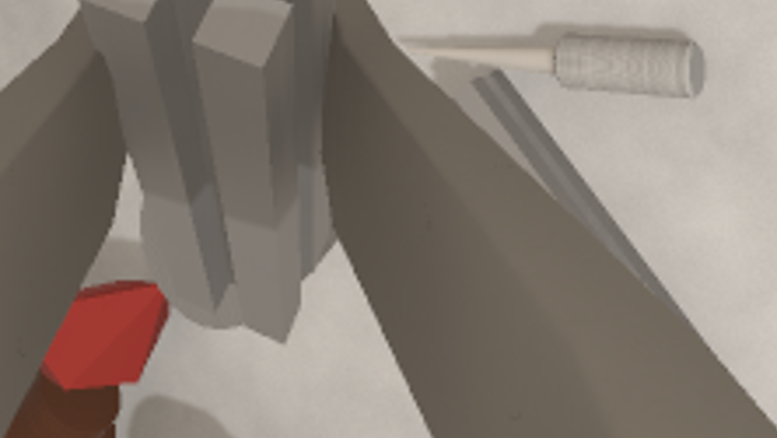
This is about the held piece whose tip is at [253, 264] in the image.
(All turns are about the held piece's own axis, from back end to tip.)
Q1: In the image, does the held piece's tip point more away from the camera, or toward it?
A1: away
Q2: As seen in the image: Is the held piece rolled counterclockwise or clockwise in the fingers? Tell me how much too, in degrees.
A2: clockwise, 23.4°
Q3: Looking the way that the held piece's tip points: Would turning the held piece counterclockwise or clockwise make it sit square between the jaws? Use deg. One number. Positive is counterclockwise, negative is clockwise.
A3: 23.4
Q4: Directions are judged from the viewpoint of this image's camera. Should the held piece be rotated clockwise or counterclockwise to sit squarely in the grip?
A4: counterclockwise
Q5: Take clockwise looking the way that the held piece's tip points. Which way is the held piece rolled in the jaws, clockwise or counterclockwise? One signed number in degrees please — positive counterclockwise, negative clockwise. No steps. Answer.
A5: -23.4
